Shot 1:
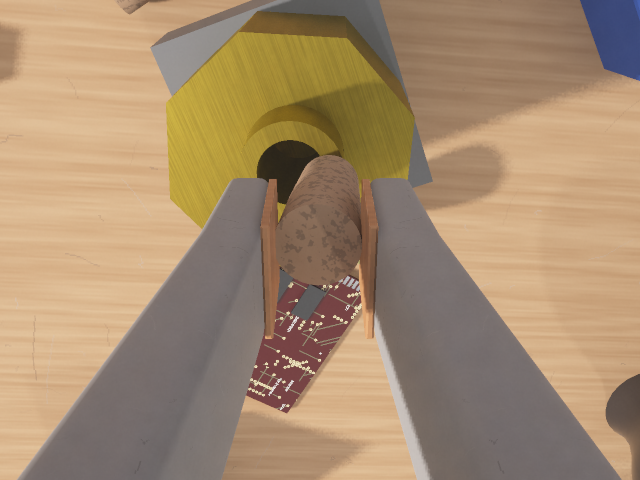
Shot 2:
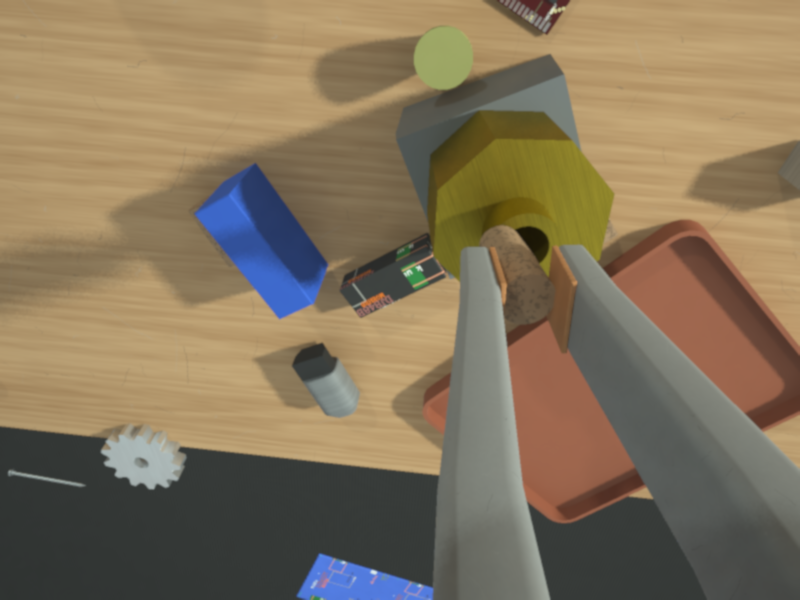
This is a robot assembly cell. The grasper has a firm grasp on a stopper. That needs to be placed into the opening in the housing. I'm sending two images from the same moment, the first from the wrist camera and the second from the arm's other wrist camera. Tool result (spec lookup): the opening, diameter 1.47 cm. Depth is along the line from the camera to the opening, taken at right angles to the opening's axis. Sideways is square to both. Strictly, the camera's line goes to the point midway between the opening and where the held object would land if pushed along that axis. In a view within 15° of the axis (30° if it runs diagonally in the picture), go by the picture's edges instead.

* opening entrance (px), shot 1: (291, 173)
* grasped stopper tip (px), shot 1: (329, 182)
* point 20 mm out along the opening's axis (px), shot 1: (284, 209)
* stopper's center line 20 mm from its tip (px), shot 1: (322, 218)
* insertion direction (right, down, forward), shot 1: [0.02, -0.43, 0.90]
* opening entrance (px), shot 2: (525, 248)
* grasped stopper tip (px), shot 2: (499, 244)
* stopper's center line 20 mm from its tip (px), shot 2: (515, 276)
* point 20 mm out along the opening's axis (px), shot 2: (540, 279)
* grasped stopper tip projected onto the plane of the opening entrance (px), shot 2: (499, 243)
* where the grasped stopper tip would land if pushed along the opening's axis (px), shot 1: (329, 182)
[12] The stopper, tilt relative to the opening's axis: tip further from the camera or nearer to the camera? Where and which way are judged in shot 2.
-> nearer
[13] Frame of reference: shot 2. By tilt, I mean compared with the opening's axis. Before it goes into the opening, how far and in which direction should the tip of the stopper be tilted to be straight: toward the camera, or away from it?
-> 2° away from the camera
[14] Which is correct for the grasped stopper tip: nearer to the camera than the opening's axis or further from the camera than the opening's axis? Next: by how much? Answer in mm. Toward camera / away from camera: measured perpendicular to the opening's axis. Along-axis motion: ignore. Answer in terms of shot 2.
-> nearer, 5 mm
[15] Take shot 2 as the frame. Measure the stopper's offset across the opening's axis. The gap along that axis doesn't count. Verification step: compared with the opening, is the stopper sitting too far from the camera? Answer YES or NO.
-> NO
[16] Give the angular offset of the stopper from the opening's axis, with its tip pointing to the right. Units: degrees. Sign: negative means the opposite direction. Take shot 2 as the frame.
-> -2
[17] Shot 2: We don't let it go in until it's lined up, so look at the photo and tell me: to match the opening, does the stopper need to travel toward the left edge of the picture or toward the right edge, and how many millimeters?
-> Toward the right edge, 7 mm
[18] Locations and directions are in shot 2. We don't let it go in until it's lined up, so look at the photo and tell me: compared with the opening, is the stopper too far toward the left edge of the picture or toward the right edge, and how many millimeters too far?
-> Toward the left edge, 7 mm
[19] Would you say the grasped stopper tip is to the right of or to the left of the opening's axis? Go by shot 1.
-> right
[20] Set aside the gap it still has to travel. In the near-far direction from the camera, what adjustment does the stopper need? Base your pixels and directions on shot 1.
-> Move it nearer the camera.
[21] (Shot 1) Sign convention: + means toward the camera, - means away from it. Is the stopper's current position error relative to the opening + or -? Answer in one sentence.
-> The error is -.
